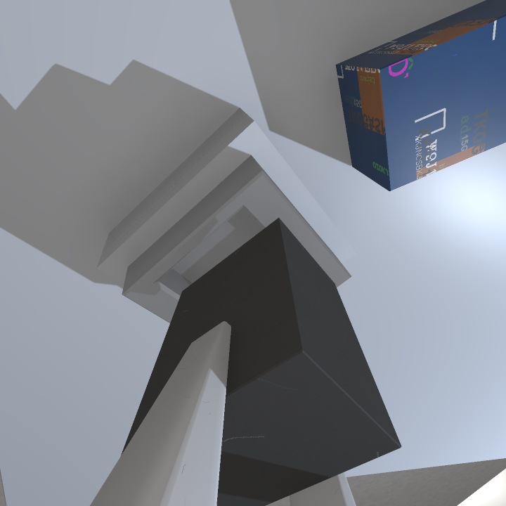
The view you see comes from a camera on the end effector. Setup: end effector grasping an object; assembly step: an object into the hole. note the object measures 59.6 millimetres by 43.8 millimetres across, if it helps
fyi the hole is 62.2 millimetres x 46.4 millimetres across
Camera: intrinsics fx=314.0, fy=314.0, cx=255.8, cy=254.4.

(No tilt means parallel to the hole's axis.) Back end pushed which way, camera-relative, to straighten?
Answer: Away from the camera.
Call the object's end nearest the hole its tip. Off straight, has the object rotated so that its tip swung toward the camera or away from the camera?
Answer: Away from the camera
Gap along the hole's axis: 28 mm
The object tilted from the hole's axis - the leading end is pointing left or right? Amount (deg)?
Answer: 11 degrees right
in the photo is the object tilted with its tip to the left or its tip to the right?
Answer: right
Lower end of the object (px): (257, 287)
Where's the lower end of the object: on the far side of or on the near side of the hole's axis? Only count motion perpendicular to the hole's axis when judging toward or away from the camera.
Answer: Near side
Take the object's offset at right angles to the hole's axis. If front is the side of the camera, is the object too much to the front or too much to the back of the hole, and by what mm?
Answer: Too much to the front, 7 mm.
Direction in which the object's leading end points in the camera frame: [0.00, -0.46, 0.89]
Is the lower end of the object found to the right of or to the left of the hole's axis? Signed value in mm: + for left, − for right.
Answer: -13
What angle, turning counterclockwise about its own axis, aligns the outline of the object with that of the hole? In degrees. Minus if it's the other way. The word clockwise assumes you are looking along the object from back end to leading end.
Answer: 0
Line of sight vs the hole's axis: 37 degrees
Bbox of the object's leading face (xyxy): [182, 217, 334, 343]
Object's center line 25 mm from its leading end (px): (258, 320)
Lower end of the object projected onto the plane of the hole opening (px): (246, 255)
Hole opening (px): (228, 271)
